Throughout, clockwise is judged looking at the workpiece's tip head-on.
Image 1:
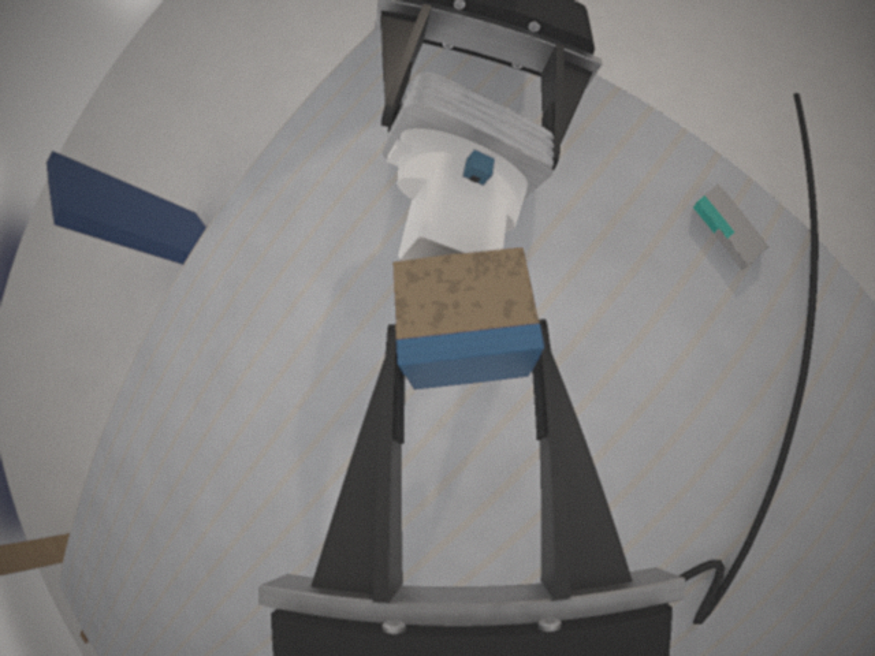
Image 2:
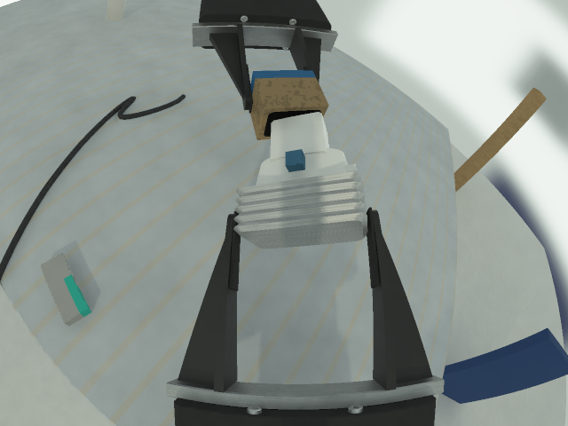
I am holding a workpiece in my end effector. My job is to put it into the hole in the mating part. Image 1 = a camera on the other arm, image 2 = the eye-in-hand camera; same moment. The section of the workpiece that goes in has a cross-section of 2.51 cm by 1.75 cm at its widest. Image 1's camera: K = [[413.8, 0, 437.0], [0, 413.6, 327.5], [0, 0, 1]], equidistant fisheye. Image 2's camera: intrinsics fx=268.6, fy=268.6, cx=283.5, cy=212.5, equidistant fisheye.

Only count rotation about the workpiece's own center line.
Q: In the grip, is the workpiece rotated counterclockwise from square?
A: no
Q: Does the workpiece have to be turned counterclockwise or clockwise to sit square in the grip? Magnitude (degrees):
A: 13° counterclockwise
